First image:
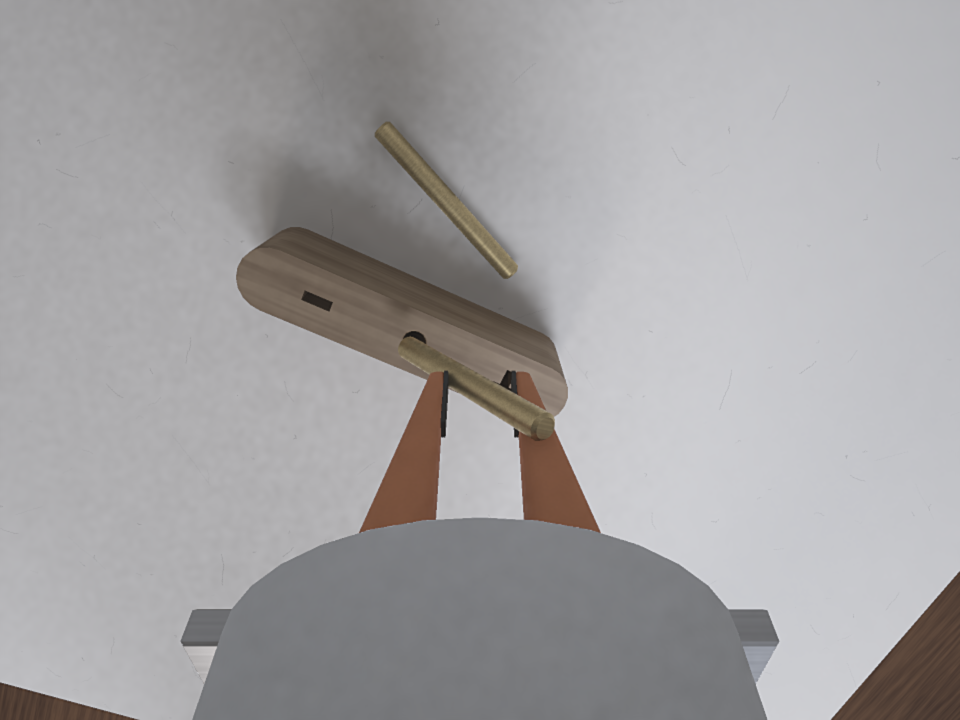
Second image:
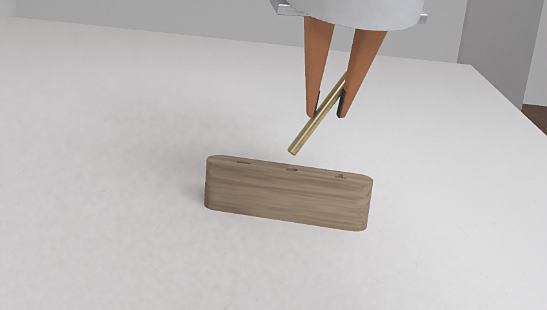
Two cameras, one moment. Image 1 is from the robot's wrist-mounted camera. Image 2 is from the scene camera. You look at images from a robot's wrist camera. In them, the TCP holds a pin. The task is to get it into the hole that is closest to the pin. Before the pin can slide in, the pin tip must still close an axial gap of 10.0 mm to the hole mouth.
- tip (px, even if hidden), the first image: [407, 347]
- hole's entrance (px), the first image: [414, 342]
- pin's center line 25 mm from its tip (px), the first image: [452, 373]
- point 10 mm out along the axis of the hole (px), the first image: [410, 354]
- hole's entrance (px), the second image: [291, 169]
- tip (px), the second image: [290, 153]
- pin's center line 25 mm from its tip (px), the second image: [314, 121]
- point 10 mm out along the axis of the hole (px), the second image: [293, 154]
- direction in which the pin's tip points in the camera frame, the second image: [-0.60, 0.80, 0.07]
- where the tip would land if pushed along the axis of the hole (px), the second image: [289, 168]
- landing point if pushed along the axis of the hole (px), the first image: [410, 335]
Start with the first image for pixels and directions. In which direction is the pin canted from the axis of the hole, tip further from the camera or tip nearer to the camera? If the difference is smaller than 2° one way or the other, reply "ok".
further
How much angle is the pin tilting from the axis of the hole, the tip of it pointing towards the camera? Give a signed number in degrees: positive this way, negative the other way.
-13.0
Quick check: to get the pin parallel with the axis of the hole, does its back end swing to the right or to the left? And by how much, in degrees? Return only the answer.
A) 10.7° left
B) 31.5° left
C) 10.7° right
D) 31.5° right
B
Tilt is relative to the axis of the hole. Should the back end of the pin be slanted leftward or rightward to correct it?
It should be slanted leftward.
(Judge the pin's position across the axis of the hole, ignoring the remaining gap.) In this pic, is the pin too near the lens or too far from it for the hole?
Too near
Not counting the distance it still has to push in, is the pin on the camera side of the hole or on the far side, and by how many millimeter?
On the camera side, 2 mm.
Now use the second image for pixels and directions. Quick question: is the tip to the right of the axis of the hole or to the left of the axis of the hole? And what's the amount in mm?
2 mm left
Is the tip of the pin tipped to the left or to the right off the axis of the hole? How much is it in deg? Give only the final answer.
31.3° left
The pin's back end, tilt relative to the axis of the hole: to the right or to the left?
right
